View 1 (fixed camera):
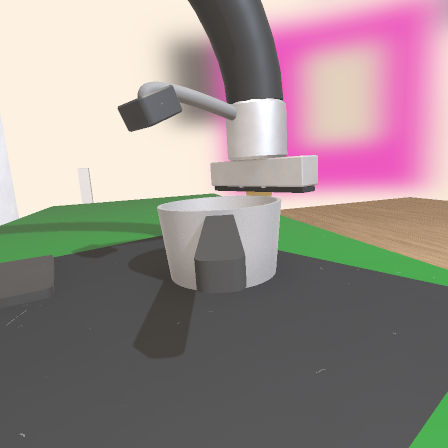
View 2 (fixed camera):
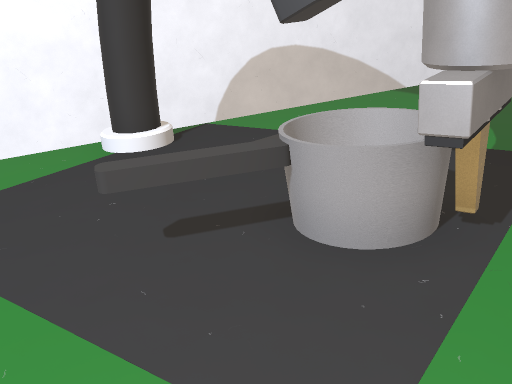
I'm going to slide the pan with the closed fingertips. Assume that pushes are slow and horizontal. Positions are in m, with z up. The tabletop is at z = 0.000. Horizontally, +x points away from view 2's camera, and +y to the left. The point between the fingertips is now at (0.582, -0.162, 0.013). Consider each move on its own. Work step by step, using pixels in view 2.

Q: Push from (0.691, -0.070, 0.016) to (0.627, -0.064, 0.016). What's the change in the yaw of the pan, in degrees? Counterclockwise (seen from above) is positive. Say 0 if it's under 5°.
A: Center of mass: (353, 182)
Path: (311, 167) to (313, 192)
Looking along the push, its line passes 0.028 m right of the center of mass.
Pushing on the right turns it counterclockwise.
Answer: 25

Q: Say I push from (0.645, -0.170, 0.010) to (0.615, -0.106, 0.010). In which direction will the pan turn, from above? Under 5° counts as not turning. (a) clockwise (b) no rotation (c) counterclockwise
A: Center of mass: (353, 182)
Path: (444, 183) to (372, 203)
Looking along the push, its line passes 0.001 m left of the center of mass.
That leaves almost no lever to turn it.
Answer: b
